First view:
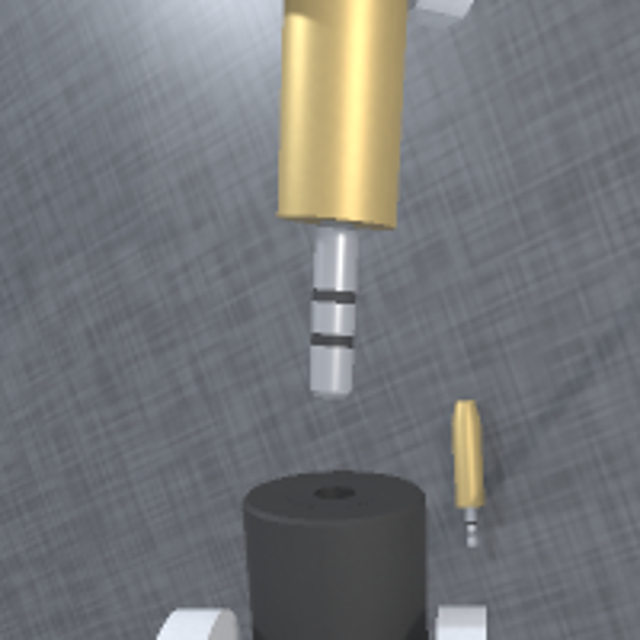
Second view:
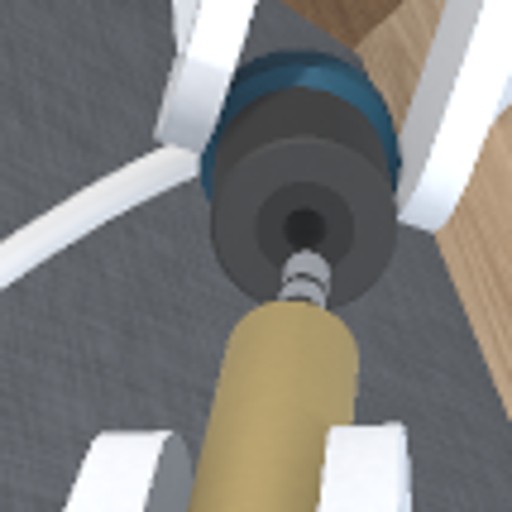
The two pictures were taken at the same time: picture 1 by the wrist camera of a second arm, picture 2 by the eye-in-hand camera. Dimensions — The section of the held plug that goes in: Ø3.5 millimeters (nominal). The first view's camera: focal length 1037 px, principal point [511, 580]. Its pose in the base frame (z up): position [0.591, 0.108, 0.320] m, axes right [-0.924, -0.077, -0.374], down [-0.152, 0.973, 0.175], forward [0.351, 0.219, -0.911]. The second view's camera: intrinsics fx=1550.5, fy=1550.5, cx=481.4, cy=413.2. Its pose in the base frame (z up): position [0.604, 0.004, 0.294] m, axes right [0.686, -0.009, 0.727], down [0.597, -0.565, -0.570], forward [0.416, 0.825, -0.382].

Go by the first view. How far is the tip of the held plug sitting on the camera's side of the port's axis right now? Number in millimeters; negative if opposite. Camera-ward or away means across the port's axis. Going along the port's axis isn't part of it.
-0.1

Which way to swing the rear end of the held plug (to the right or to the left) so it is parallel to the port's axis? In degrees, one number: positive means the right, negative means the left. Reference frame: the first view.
-4.9

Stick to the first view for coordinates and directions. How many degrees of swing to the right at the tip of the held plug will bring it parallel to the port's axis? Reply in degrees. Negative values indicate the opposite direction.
4.9

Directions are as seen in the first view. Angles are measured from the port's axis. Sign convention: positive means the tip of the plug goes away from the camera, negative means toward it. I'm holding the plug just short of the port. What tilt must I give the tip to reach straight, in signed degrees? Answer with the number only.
6.1

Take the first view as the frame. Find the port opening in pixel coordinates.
[335, 493]

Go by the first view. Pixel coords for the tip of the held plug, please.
[330, 396]

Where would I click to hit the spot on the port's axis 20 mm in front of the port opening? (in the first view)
[324, 254]

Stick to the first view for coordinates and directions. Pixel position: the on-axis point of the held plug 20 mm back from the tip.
[340, 144]

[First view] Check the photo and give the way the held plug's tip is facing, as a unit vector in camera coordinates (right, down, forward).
[-0.08, 0.97, 0.25]

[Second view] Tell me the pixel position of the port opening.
[305, 229]

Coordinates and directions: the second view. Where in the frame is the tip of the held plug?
[307, 268]

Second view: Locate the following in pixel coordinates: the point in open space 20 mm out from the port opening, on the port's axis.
[311, 328]

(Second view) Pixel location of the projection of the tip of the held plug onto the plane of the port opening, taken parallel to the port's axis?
[305, 229]

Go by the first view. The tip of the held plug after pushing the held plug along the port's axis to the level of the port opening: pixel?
[334, 493]
